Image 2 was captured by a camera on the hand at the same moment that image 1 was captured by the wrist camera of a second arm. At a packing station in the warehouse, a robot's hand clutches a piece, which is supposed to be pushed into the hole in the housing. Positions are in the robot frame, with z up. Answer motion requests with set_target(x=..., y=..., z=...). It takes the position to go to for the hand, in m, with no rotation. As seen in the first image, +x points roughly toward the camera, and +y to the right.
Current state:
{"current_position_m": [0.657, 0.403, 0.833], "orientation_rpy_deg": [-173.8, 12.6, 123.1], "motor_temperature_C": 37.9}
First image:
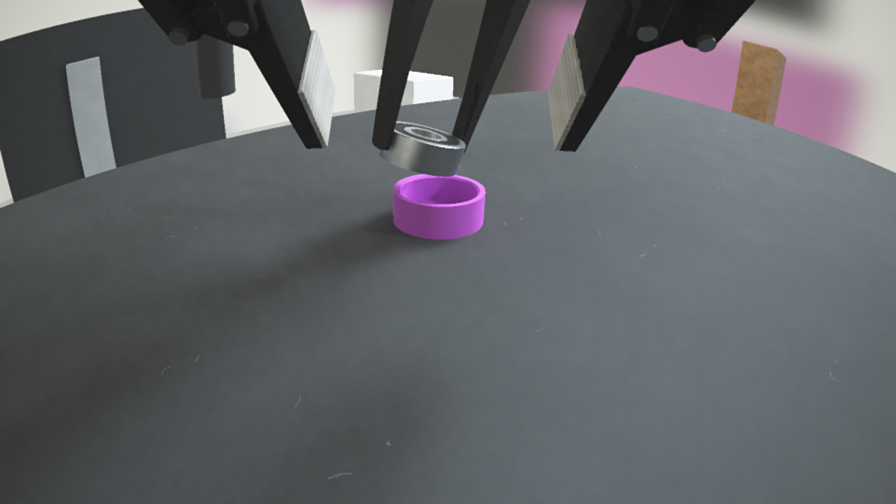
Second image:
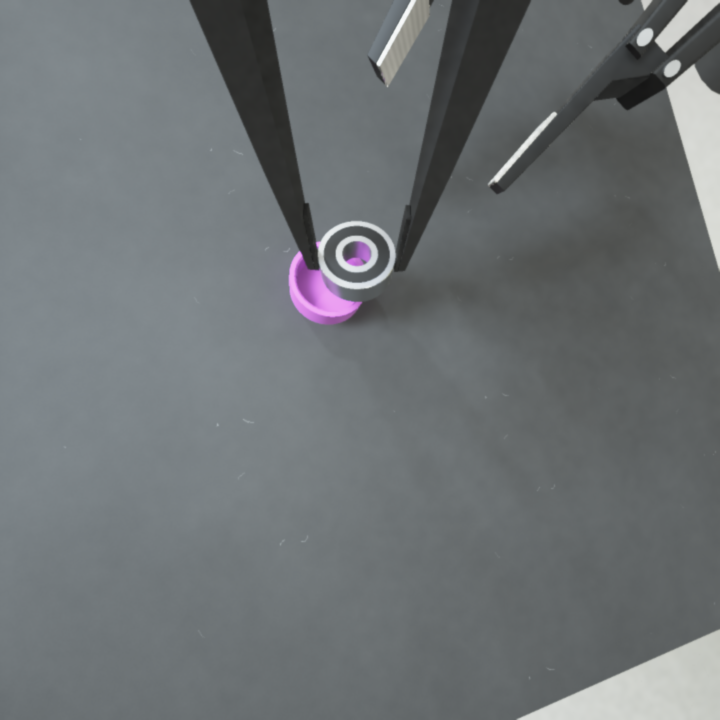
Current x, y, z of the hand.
[0.657, 0.403, 0.833]
